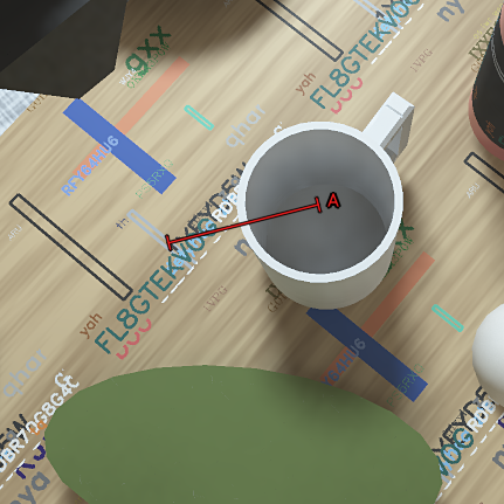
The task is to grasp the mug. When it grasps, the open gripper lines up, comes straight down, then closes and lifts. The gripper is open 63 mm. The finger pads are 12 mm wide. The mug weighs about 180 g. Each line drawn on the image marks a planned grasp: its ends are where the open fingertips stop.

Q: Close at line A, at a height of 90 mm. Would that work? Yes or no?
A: No
